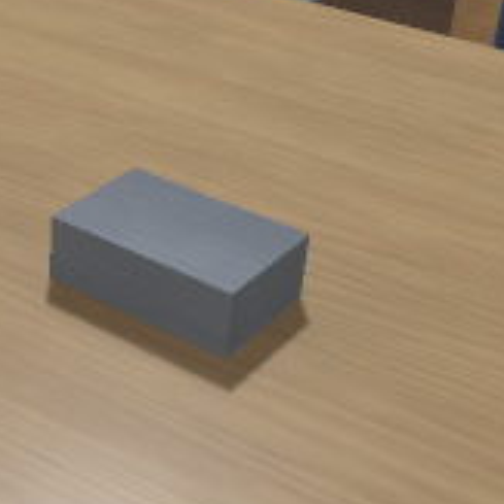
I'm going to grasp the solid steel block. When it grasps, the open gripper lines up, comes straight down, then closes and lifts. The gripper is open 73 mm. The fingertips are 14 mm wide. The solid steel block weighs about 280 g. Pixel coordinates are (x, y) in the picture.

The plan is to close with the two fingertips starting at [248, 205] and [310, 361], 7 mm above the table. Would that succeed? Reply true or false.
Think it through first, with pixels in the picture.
Way in: clear.
The fingers overlap it by 12 mm from their tips.
They meet a corner or a slope.
That's too steep for friction to hold.
Answer: false
